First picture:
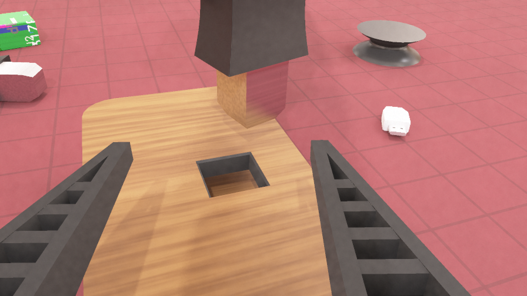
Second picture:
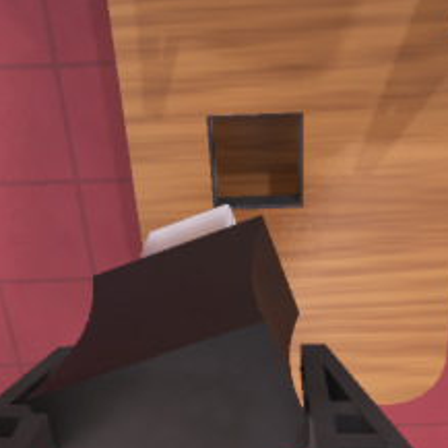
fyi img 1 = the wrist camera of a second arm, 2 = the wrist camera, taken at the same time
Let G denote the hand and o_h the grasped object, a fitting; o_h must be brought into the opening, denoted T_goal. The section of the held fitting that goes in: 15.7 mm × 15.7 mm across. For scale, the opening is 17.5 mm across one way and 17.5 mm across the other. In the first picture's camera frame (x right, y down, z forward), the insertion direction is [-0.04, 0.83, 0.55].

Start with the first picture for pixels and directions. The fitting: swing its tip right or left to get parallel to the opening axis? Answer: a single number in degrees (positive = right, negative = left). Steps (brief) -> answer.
Tip at (250, 116)
30 mm back along its center line: (252, 26)
If it were straight, that would be at (253, 26)
The difference has a component of 0.1 px left
At about 3.44 px/mm, that's 0.1 / 3.44 = 0.0 mm
Its rear end leans asin(0.0 / 30) = 0° that way
Answer: 0
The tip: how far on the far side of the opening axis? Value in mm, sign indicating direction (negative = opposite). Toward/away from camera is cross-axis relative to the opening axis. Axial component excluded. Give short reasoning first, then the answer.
The first picture: tip at (250, 116), opening at (231, 172)
The second picture: tip at (206, 247), opening at (256, 163)
Let g be the gap along the axis, d the offset away from the first picture's camera, and s the offset to the right in the first picture
s ≈ 5.9 mm
In the first picture it looks 18.6 mm out along the axis: 0.79 g + 0.61 d - 0.02 s = 18.6
In the second picture it looks 15.7 mm out along the axis: 0.24 g + 0.93 d - 0.27 s = 15.7
Solving: g = 11.7 mm, d = 15.6 mm
Answer: +15.6
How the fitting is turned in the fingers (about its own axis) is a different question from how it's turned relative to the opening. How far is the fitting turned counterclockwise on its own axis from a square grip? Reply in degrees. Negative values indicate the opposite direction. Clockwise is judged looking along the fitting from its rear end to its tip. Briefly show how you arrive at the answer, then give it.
Across its tip, its midline runs from (236, 121) to (264, 111)
Square in the fingers, that would run from (233, 118) to (267, 114)
So it's rolled about 20° counterclockwise
Answer: +20
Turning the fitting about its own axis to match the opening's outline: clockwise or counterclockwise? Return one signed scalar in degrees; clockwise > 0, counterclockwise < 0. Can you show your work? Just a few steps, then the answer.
Across its tip, its midline runs from (236, 121) to (264, 111)
Matched to the opening, that would run from (234, 118) to (267, 113)
So it's rolled about 18° counterclockwise
Answer: +18
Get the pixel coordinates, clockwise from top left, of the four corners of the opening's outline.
(197, 161), (249, 153), (267, 184), (211, 196)
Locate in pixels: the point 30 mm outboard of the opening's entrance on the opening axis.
(231, 86)
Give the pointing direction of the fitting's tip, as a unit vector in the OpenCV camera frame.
[-0.04, 0.83, 0.55]
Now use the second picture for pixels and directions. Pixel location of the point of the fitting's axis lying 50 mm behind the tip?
(180, 394)
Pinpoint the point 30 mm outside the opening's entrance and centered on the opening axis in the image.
(257, 210)
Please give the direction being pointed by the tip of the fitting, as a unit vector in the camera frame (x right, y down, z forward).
[-0.01, -0.51, 0.86]
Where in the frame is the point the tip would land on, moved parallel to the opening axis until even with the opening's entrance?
(210, 227)
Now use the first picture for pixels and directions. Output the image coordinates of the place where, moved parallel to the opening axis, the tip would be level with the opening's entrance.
(250, 145)
